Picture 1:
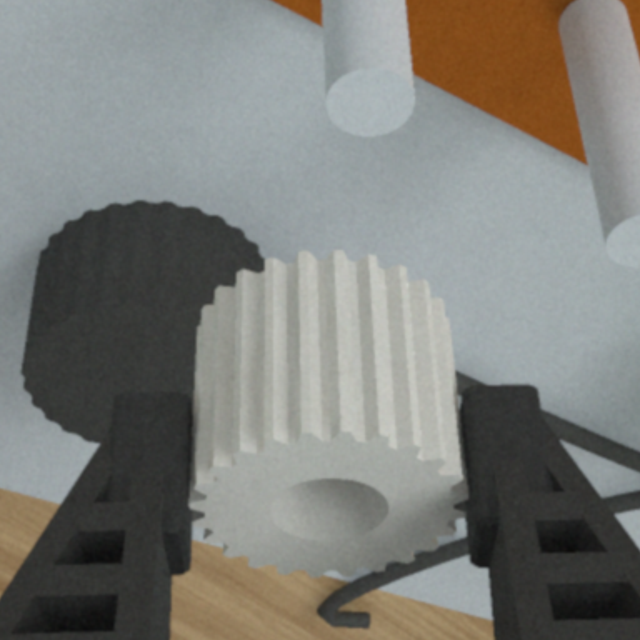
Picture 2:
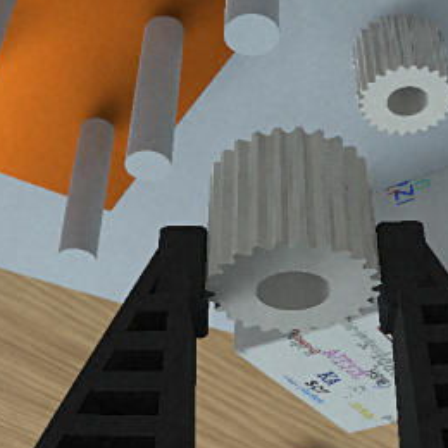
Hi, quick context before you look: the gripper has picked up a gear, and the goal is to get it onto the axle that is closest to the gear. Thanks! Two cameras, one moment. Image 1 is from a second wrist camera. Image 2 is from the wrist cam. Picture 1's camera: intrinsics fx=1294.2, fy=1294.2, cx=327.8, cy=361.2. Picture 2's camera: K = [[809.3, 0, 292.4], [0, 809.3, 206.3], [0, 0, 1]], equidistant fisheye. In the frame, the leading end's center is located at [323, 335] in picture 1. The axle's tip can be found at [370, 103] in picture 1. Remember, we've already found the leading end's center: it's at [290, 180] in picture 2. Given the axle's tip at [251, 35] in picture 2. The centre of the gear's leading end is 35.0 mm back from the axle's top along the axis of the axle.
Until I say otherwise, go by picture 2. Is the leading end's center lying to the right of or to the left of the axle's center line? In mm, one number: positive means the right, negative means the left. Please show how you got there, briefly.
Leading end at [290, 180], axle at [251, 35]
Gap along the axis ≈ 35.0 mm
Pushed straight on, it lands at [285, 35]
Its miss has a component of 33.7 px to the right
Scale that way ≈ 5.36 px/mm
Offset = 33.7 / 5.36 = 6.3 mm
Answer: 6.3

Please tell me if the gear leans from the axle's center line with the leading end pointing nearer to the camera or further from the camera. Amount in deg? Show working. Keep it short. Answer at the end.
Leading end at [290, 180]
20 mm back along its center line: [293, 289]
If it were straight, that would be at [293, 289]
The difference has a component of 0.0 px further from the camera
At about 3.63 px/mm, that's 0.0 / 3.63 = 0.0 mm
Its tail end leans asin(0.0 / 20) = 0° that way
Answer: 0°
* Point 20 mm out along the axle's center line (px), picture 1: [378, 227]
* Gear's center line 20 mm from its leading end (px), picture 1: [329, 506]
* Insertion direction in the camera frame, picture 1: [-0.03, -0.79, 0.61]
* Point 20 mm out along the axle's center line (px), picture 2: [250, 112]
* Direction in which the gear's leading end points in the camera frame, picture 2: [-0.03, -0.80, 0.60]
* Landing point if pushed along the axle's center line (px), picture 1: [316, 102]
